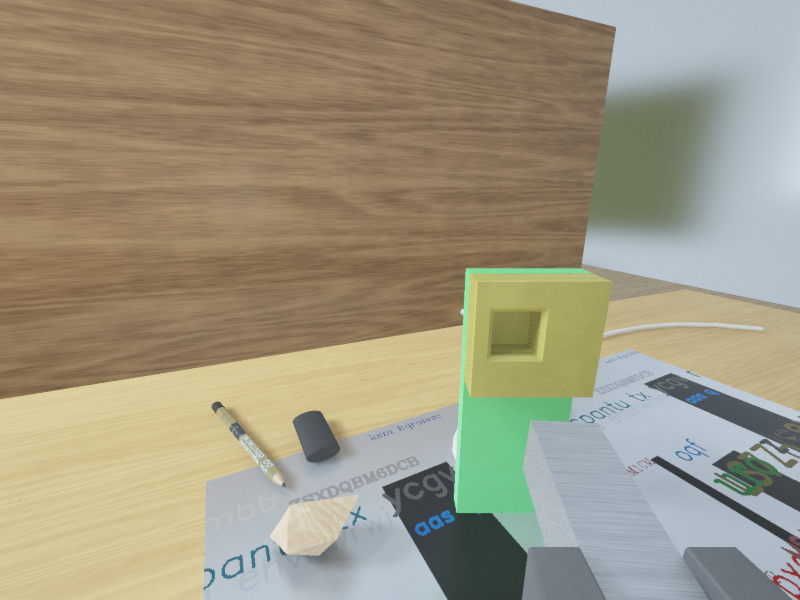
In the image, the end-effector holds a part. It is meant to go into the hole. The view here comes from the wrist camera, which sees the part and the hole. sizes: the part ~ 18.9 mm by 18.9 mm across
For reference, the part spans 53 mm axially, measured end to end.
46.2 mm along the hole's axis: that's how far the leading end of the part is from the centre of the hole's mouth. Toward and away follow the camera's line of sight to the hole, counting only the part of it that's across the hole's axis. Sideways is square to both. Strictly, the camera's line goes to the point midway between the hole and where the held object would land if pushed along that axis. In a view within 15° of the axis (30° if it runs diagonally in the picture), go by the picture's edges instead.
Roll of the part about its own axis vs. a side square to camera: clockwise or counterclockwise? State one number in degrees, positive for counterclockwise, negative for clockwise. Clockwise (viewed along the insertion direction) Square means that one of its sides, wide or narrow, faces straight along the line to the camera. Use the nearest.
-27
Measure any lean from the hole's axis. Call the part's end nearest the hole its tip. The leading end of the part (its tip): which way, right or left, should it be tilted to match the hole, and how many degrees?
Left, 7°
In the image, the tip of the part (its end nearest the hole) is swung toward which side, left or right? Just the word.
right
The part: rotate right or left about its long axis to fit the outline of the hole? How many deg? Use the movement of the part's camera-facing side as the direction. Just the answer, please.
0°
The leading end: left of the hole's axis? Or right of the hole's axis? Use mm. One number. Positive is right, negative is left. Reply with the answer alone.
-10.5
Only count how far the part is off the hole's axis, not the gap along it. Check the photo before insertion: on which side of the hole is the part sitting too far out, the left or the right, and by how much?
The left, 10.5 mm
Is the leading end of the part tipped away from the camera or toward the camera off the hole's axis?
toward
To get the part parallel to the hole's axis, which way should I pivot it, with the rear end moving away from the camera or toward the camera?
toward
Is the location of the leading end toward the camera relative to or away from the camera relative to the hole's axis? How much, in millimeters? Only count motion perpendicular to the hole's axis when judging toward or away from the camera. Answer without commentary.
away, 13.0 mm
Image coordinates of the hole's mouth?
[517, 335]
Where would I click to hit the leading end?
[558, 445]
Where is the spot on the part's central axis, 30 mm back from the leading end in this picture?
[603, 547]
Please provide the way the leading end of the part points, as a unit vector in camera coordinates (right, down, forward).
[0.08, -0.38, 0.92]
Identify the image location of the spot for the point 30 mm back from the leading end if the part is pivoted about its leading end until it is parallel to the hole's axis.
[616, 538]
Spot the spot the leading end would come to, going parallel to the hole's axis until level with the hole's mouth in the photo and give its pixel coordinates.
[511, 371]
